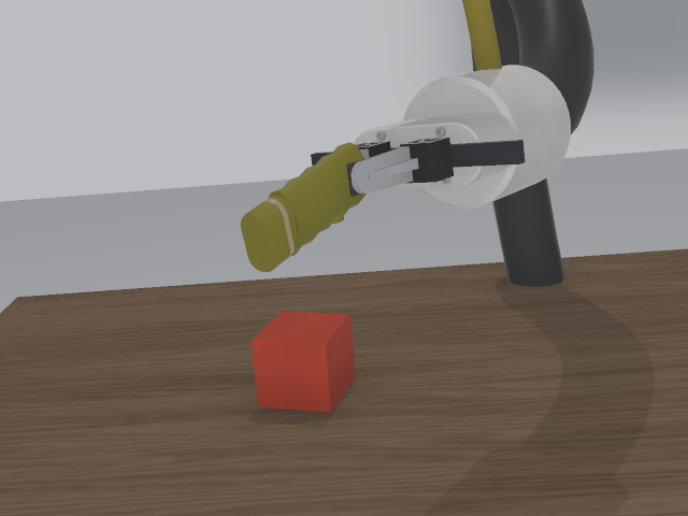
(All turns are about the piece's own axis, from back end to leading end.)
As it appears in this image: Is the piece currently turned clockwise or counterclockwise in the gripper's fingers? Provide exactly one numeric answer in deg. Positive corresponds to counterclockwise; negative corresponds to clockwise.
-7.1
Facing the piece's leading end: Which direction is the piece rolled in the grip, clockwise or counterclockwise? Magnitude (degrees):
Clockwise, 7.1°
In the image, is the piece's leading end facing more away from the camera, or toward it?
Toward
